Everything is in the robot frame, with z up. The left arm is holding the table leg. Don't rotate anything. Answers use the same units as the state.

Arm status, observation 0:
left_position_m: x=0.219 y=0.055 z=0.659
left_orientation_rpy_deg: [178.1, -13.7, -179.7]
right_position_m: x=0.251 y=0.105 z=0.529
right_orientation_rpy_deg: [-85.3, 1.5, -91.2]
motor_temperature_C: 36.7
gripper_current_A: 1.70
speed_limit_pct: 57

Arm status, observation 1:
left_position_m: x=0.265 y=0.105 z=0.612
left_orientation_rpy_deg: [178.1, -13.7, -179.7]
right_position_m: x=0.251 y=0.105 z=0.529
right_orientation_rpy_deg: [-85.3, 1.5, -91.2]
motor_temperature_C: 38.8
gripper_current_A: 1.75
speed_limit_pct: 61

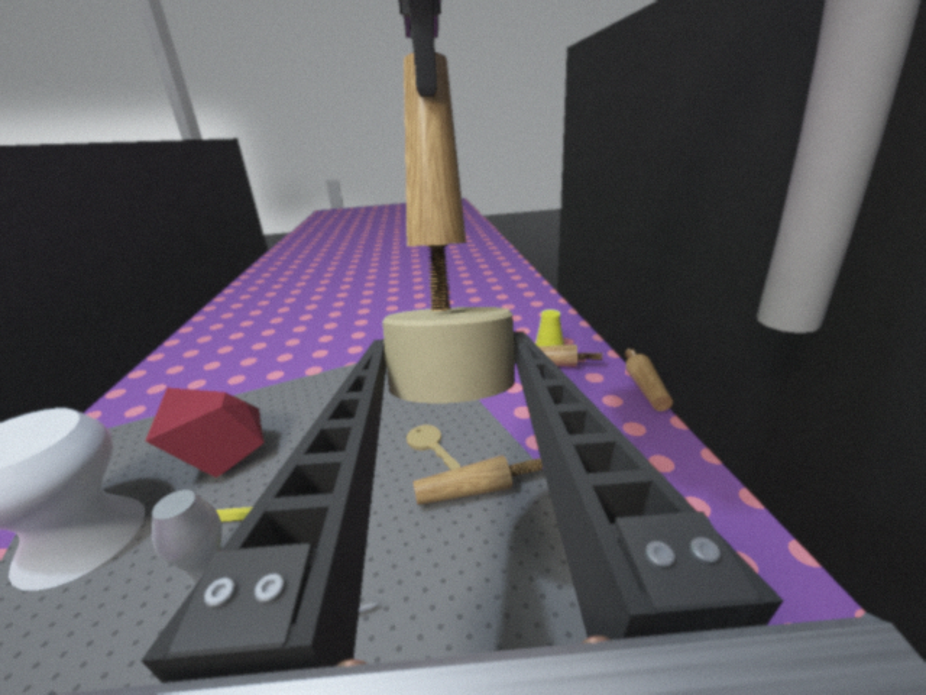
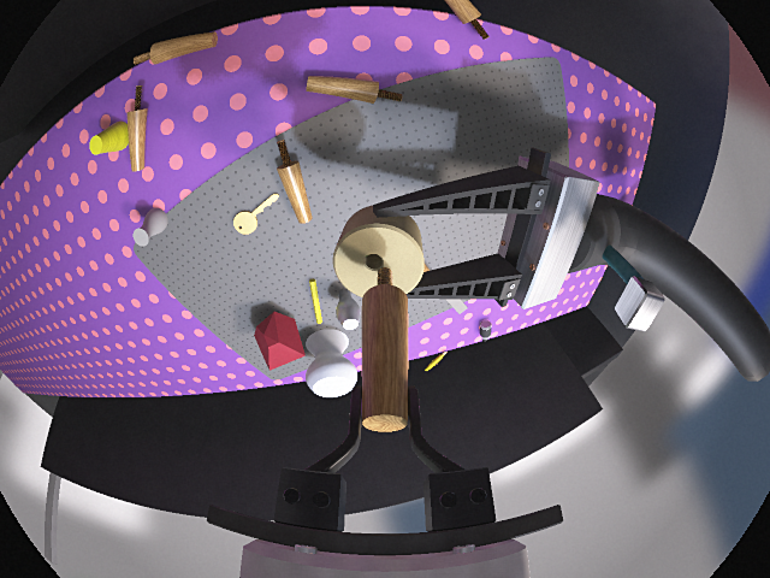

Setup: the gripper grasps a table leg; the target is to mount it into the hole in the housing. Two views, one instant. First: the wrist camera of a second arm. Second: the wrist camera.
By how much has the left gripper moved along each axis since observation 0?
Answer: x=0.046 y=0.050 z=-0.047
